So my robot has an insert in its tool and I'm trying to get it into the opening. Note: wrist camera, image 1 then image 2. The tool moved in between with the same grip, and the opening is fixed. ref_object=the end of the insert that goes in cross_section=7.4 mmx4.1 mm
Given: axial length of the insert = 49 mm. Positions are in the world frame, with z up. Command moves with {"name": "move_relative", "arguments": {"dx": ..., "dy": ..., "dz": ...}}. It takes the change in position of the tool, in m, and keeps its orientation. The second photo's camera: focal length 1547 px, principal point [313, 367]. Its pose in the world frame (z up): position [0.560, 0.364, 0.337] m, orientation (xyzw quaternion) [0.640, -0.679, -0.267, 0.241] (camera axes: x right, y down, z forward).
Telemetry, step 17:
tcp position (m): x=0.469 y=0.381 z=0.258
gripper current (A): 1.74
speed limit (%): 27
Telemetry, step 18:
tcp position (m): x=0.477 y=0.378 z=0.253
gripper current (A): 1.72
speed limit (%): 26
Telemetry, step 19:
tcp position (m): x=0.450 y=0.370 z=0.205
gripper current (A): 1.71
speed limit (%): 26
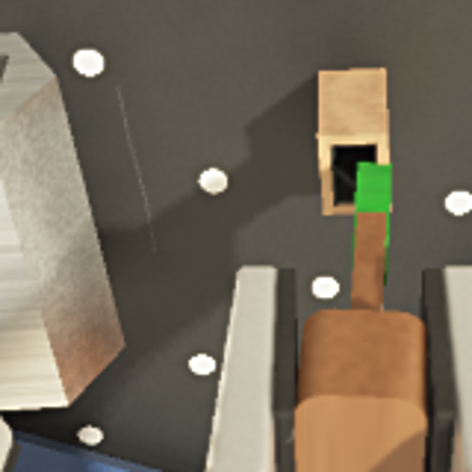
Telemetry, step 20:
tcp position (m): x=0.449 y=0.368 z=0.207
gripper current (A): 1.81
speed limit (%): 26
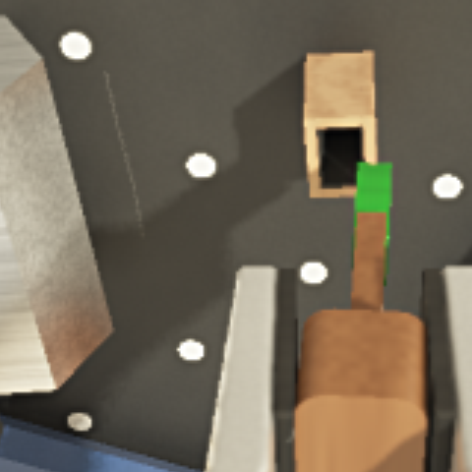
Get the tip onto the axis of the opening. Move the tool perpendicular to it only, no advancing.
{"name": "move_relative", "arguments": {"dx": 0.001, "dy": 0.004, "dz": 0.000}}
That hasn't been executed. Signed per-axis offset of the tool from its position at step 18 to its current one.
x=-0.028 y=-0.010 z=-0.046
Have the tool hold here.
{"name": "move_relative", "arguments": {"dx": 0.000, "dy": 0.000, "dz": 0.000}}
